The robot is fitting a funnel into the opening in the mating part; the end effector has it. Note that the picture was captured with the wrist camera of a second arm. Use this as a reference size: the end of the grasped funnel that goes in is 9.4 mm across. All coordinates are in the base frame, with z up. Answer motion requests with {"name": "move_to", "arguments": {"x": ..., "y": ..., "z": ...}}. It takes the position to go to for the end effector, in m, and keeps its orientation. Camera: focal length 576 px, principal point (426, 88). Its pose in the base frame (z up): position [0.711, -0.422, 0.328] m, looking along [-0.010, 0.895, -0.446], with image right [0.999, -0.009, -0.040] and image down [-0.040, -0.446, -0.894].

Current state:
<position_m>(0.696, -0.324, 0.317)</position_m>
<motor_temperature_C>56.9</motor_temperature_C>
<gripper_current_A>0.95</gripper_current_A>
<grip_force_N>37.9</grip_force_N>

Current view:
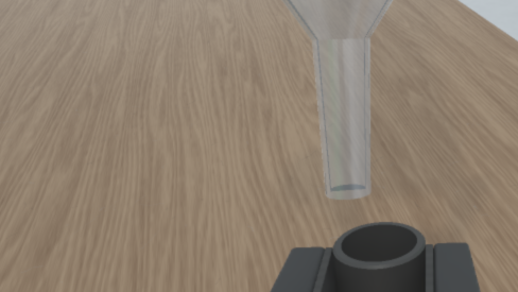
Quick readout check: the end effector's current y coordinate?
-0.324
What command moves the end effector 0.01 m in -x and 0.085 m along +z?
{"name": "move_to", "arguments": {"x": 0.686, "y": -0.324, "z": 0.402}}
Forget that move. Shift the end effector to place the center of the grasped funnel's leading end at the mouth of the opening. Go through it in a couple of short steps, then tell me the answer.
Now at (0.696, -0.324, 0.317)
Move by (0.005, -0.001, -0.010)
x: 0.696 + 0.005 = 0.701
y: -0.324 - 0.001 = -0.325
z: 0.317 - 0.010 = 0.307
Answer: {"name": "move_to", "arguments": {"x": 0.701, "y": -0.325, "z": 0.307}}
